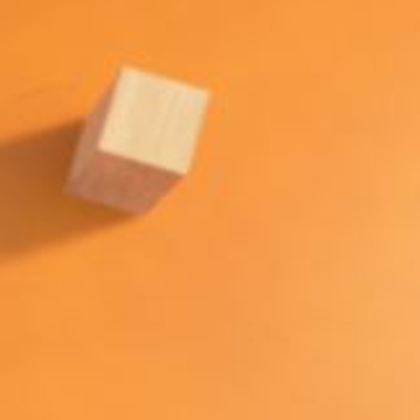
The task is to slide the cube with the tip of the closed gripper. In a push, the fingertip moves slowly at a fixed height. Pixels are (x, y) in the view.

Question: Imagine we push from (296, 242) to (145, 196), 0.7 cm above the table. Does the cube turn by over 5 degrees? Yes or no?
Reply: Yes

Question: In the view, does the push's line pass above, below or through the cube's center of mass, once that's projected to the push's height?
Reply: Below it

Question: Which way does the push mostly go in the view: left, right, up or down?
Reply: left
